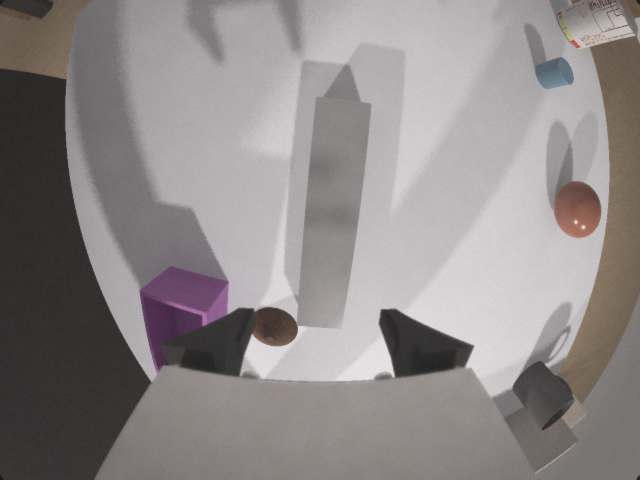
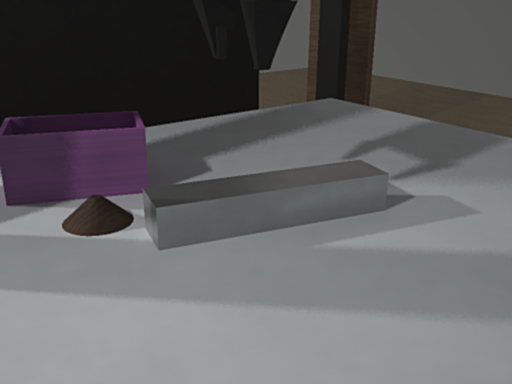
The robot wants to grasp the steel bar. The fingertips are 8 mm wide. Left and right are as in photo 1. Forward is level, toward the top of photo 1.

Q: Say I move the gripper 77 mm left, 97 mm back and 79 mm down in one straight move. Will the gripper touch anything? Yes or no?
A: Yes

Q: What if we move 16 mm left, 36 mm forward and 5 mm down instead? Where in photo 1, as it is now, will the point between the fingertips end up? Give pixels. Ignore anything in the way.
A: [278, 235]

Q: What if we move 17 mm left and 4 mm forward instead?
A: [278, 308]

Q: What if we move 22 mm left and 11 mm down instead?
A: [272, 303]

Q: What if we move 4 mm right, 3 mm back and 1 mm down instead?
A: [327, 322]
